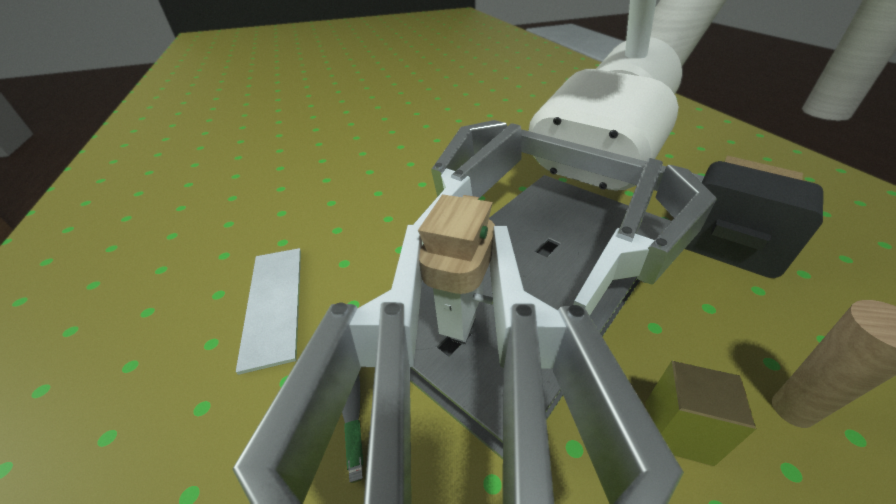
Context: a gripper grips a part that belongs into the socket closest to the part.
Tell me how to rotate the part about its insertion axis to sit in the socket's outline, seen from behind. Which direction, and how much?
Clockwise, 20 degrees
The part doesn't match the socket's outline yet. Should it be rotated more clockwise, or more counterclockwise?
It should be rotated more clockwise.
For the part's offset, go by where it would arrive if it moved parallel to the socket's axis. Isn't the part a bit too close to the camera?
No
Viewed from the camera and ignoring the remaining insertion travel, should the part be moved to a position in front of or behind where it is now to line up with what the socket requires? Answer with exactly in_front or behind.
in_front
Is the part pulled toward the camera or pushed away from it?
pushed
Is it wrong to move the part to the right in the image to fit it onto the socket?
Yes
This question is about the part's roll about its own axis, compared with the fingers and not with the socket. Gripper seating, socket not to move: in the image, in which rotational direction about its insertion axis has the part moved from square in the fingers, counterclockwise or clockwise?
Clockwise
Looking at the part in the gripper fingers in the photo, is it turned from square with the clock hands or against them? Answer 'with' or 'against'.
with
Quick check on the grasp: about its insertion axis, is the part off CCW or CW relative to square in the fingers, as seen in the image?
CW
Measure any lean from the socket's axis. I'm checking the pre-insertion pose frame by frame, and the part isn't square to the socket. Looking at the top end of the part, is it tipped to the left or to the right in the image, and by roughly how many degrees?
To the left, about 2°
